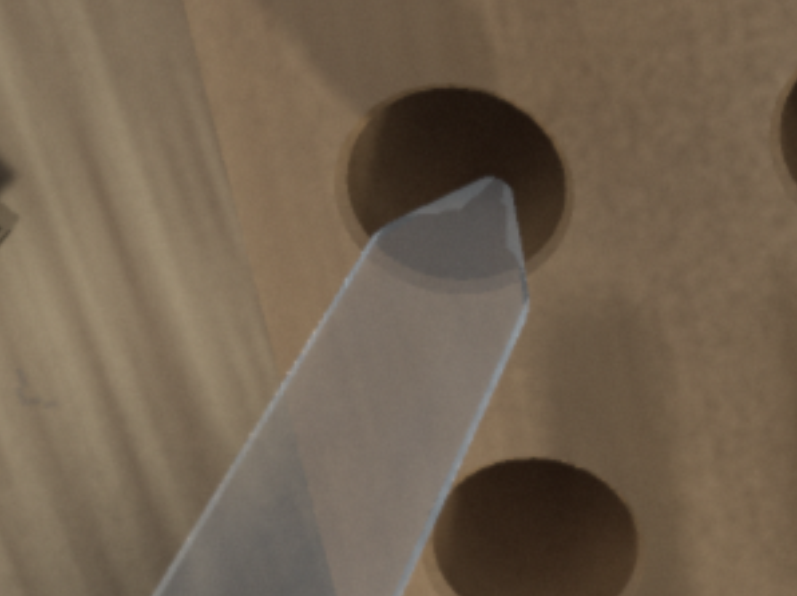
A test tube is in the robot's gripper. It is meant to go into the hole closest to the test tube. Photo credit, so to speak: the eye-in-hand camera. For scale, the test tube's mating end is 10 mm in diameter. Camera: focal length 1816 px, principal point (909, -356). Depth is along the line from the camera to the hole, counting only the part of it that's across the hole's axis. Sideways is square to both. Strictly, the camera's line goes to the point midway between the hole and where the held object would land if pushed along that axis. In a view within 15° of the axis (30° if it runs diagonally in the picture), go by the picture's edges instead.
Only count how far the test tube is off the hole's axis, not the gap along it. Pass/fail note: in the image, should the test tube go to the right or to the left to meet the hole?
To the left
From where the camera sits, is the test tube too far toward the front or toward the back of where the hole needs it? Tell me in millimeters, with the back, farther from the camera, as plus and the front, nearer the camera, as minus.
-2 mm
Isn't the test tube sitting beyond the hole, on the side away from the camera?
No
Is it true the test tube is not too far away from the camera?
Yes
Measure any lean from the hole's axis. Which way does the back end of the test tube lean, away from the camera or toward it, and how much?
Away from the camera, 4 degrees.
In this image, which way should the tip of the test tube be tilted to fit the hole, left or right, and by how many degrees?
Left, 5 degrees
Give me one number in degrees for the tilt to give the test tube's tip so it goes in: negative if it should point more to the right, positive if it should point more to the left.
+5°
